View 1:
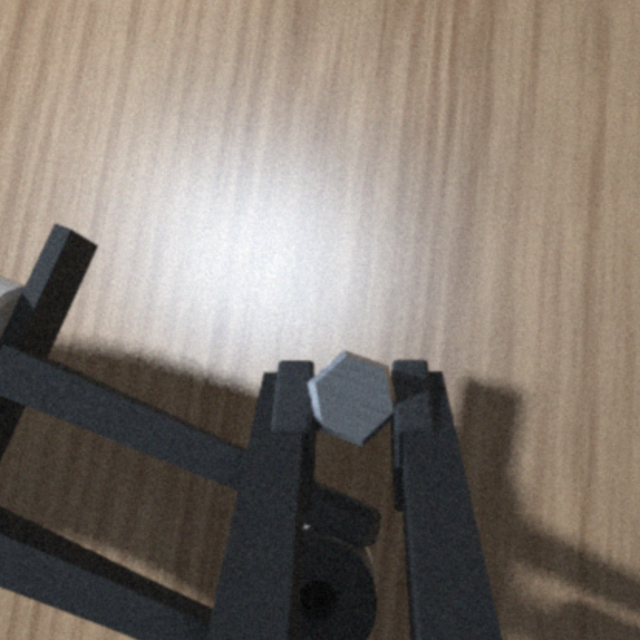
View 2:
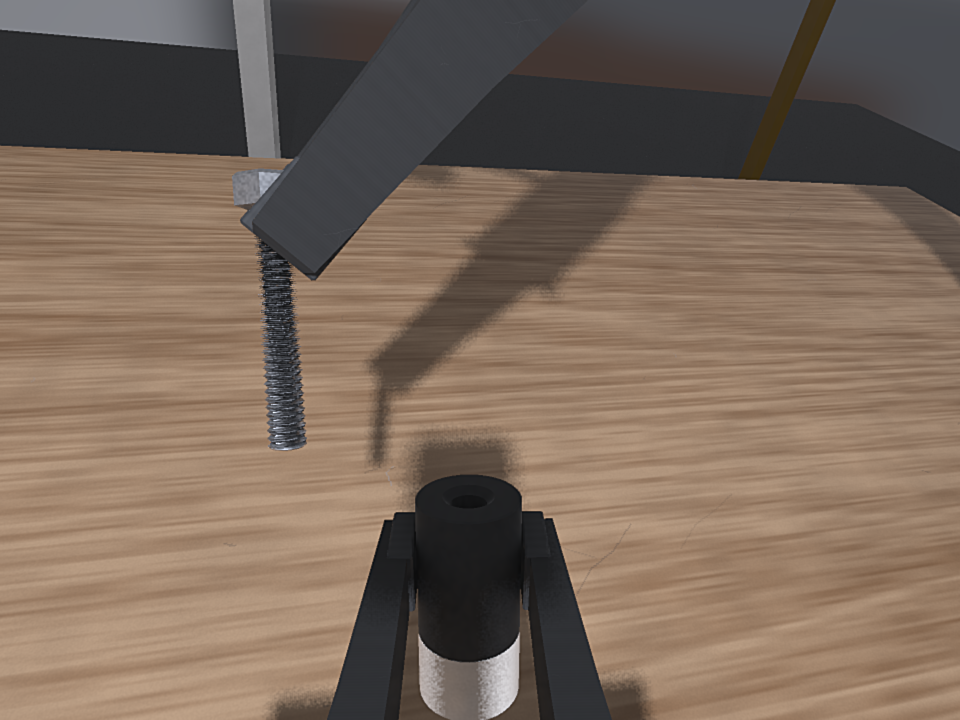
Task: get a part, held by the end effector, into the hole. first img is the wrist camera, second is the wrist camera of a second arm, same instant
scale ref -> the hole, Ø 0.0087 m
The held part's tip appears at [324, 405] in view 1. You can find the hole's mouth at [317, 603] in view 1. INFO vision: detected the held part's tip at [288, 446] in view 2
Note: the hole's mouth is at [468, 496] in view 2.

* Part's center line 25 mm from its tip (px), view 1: [335, 402]
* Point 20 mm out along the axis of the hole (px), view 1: [312, 620]
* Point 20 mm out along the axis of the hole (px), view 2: [468, 416]
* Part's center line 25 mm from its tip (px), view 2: [280, 327]
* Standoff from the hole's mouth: 17.7 mm
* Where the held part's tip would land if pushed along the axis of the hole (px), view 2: [293, 522]
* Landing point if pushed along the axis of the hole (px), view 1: [326, 408]
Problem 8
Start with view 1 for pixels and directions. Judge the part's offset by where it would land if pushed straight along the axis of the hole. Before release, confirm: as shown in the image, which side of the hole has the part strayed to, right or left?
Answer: Right
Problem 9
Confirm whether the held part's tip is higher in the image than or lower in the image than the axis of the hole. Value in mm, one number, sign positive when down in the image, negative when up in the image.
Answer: -39.8
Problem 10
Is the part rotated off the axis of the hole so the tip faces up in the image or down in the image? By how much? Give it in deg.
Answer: 1° up
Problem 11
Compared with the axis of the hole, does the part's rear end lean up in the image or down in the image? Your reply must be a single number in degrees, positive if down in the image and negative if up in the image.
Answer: +1
